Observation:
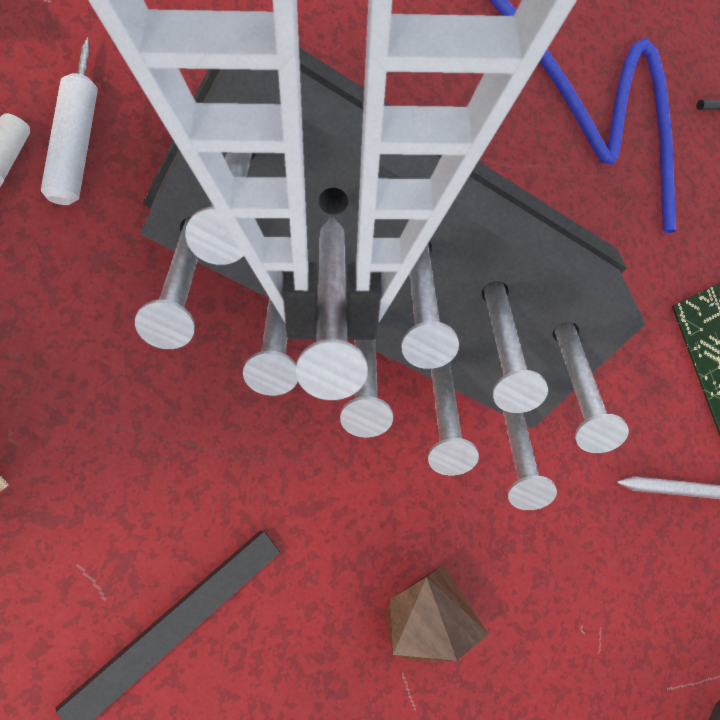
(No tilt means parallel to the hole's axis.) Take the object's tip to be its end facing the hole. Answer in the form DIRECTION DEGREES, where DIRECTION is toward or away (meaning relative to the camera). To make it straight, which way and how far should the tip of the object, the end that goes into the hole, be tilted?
toward 4

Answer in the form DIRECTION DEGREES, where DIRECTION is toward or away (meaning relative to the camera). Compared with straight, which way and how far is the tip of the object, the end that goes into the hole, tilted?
away 4

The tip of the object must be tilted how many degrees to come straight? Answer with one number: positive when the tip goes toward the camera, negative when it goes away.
+4°
